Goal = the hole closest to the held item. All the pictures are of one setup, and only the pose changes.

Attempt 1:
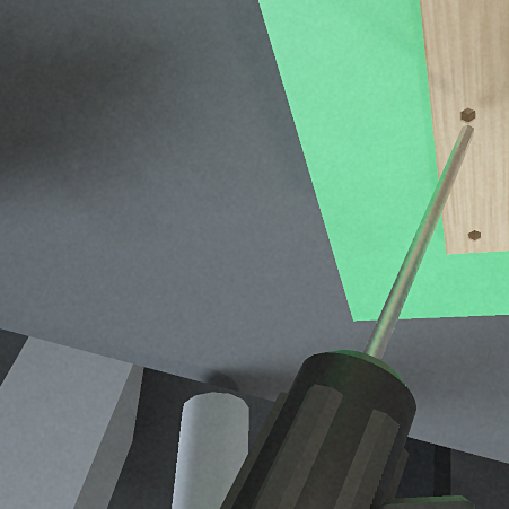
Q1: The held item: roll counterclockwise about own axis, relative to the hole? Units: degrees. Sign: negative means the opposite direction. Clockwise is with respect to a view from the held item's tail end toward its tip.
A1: -4
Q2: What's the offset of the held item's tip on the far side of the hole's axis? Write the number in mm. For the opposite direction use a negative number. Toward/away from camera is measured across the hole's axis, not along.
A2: -2
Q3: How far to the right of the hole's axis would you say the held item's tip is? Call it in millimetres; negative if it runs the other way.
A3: 0
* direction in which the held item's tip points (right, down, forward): [0.34, -0.73, 0.60]

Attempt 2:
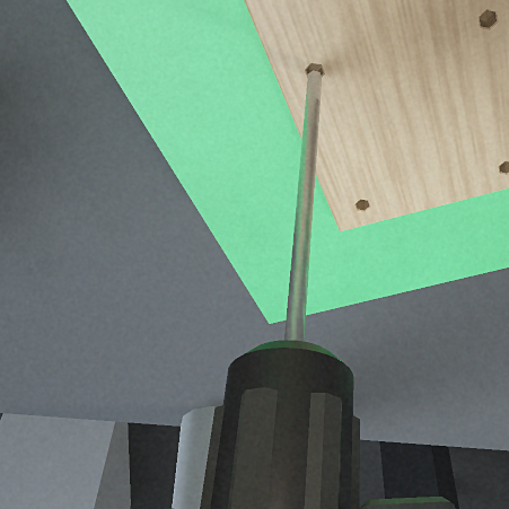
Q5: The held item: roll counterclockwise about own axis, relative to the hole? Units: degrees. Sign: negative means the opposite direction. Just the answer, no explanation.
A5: -4
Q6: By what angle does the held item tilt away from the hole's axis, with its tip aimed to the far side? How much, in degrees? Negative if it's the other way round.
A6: -10
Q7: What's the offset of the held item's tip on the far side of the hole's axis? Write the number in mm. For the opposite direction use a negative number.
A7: 0
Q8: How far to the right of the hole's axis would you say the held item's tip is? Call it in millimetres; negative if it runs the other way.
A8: 0
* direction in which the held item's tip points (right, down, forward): [0.01, -0.84, 0.55]

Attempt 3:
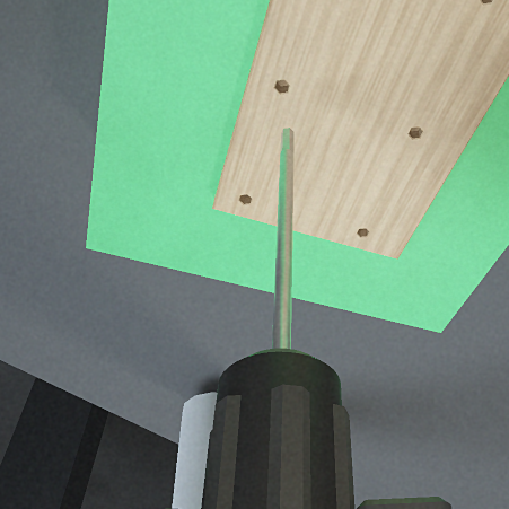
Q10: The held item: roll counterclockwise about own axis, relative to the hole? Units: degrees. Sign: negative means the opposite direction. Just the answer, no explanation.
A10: -2
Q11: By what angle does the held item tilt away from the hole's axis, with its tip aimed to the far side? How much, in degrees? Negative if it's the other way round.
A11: 0
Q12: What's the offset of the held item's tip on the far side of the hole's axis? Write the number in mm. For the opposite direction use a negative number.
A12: 1
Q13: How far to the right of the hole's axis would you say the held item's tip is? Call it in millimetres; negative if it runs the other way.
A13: 3
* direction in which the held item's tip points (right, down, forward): [-0.07, -0.74, 0.67]

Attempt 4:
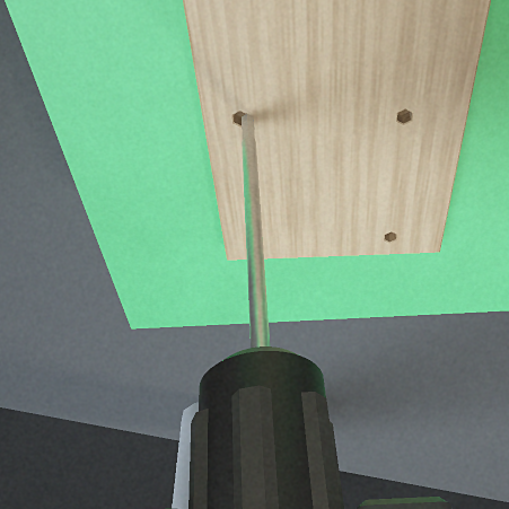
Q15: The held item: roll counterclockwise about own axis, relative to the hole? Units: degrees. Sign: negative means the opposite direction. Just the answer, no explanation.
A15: 0
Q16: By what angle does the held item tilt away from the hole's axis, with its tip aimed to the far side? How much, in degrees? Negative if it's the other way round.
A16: -1
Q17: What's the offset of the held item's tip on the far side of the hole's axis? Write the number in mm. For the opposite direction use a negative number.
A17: 0
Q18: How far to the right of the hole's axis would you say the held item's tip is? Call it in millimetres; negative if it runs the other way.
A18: 2
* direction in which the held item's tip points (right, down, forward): [-0.16, -0.76, 0.63]
